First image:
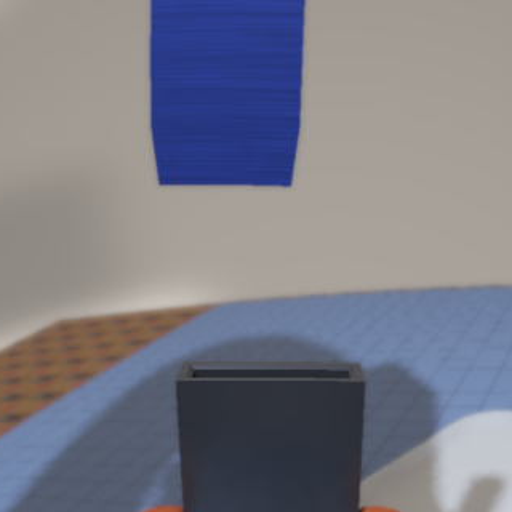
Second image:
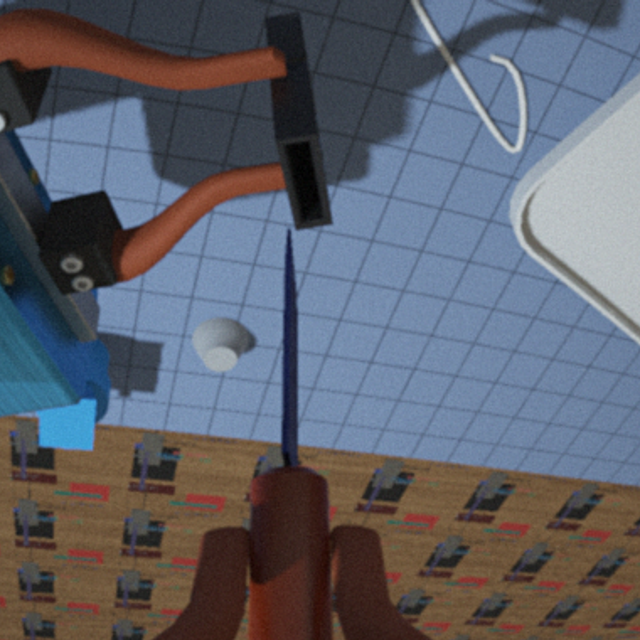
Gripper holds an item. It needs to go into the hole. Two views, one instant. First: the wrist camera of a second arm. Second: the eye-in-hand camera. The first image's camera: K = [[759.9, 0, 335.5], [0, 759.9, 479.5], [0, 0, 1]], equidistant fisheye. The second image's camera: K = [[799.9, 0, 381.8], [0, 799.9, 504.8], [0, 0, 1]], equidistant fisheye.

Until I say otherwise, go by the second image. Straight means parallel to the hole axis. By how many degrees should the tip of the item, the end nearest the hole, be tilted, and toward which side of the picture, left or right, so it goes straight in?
5° to the left
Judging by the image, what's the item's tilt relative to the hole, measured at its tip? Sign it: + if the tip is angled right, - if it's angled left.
5°
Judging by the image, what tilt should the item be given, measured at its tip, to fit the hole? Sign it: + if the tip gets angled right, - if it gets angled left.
-5°
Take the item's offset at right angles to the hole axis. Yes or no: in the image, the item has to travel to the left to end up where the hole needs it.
No
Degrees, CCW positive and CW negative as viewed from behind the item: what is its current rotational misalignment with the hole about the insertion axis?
-5°
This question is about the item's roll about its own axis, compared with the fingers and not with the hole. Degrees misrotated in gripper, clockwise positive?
-3°
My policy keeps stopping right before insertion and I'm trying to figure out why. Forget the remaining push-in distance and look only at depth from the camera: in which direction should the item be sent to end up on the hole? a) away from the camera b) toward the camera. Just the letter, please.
a
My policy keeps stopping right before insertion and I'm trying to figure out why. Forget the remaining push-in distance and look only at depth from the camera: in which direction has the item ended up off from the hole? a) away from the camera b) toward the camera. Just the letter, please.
b
